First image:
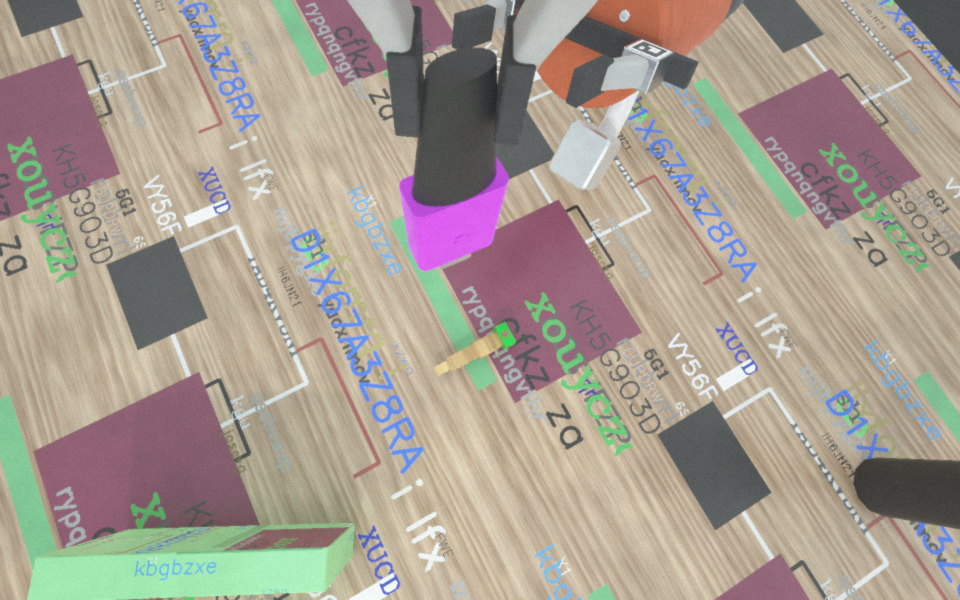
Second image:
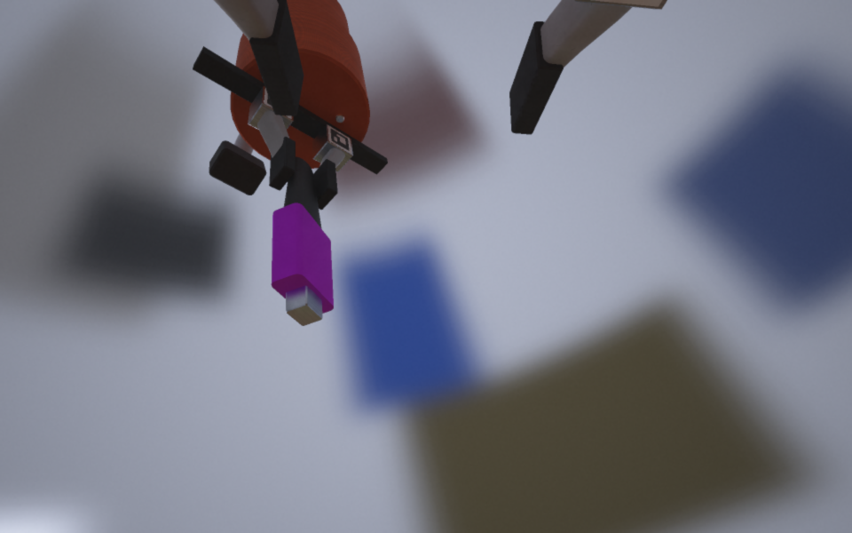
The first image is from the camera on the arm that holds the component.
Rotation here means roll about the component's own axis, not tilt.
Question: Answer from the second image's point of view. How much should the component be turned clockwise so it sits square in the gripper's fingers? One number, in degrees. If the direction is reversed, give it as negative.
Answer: -29

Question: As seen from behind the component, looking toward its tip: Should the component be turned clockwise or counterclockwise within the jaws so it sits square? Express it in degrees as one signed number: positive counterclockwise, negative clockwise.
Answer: -29
